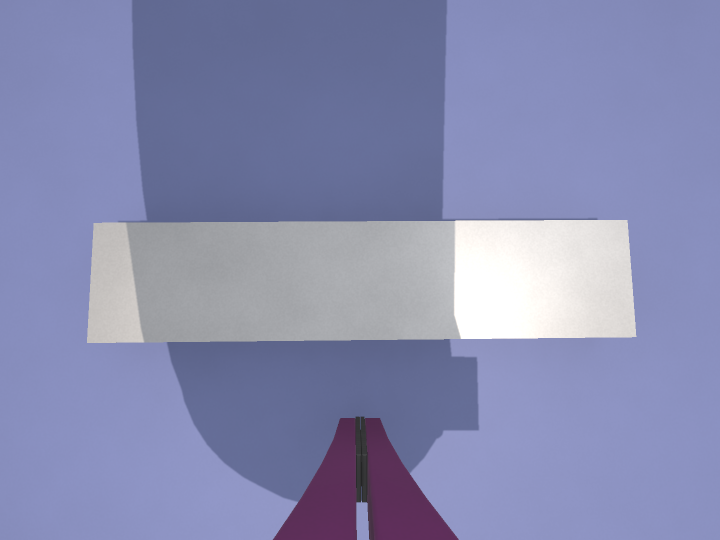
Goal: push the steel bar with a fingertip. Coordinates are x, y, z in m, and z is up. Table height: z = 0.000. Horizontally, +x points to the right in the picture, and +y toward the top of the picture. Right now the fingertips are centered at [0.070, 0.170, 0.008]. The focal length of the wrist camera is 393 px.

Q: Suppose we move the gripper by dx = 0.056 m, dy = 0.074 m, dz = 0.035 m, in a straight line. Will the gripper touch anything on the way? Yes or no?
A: No
